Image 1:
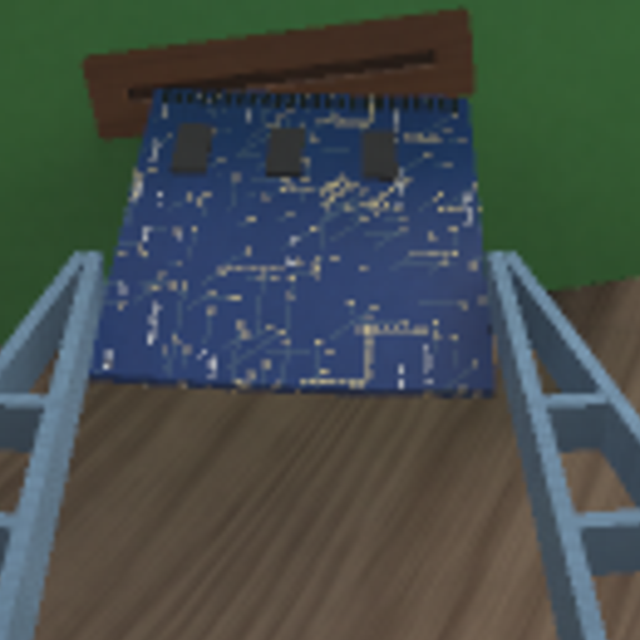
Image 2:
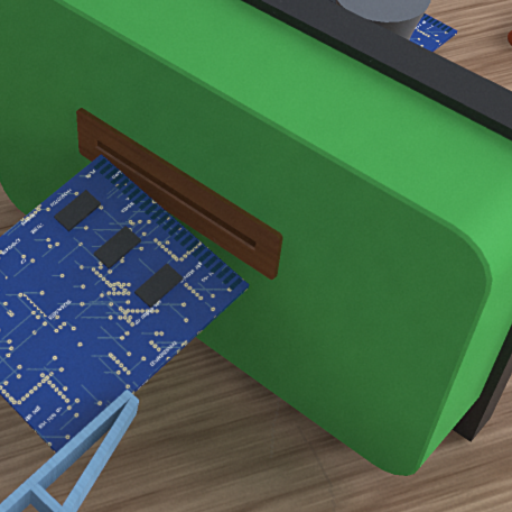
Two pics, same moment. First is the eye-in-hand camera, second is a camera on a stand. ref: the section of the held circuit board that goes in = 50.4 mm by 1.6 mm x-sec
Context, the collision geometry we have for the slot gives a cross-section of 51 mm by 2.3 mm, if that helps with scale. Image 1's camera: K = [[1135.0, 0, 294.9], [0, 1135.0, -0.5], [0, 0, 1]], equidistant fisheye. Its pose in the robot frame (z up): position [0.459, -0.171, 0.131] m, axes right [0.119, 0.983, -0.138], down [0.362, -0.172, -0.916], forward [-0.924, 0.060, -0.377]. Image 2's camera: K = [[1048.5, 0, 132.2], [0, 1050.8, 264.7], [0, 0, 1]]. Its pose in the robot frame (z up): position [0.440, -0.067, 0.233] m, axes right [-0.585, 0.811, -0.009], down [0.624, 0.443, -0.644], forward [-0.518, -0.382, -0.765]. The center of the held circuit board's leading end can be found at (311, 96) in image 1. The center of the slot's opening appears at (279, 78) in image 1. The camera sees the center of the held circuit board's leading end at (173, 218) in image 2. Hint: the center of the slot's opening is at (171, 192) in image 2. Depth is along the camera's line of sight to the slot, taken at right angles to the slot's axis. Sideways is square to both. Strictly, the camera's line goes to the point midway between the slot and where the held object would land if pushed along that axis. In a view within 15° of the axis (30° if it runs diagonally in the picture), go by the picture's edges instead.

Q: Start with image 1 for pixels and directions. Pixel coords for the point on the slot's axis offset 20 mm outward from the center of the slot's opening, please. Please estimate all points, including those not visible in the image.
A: (277, 137)

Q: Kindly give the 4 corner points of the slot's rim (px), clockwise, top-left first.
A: (126, 90), (432, 52), (434, 64), (129, 102)

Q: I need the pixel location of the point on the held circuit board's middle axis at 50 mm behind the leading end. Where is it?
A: (293, 337)

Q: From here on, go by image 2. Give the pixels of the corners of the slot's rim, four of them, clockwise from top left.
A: (95, 140), (254, 242), (253, 248), (96, 146)

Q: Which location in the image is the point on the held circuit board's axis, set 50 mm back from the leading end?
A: (15, 354)

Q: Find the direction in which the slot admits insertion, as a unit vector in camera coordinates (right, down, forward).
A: [0.68, -0.57, 0.47]

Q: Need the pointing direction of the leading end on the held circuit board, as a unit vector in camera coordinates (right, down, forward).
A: [0.72, -0.63, 0.29]

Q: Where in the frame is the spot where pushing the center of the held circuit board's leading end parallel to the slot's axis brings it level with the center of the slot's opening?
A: (187, 206)

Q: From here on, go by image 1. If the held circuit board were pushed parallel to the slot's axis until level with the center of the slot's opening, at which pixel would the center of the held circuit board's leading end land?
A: (311, 82)

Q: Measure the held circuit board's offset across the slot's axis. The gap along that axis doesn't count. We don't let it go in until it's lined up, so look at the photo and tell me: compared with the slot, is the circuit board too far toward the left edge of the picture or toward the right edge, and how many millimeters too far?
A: Toward the right edge, 5 mm

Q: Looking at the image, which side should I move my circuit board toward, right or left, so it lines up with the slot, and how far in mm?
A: Left, 5 mm

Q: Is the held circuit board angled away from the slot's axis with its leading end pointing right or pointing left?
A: Right

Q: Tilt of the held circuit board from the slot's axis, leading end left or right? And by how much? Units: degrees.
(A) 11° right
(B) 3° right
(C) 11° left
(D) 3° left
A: B

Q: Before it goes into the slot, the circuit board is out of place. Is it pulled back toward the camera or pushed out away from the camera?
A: Pushed out

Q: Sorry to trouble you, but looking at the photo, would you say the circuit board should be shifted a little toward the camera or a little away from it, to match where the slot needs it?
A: toward

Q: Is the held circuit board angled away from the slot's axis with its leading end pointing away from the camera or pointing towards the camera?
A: Towards

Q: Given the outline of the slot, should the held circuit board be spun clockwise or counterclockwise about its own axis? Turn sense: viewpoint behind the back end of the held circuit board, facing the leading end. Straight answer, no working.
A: Counterclockwise
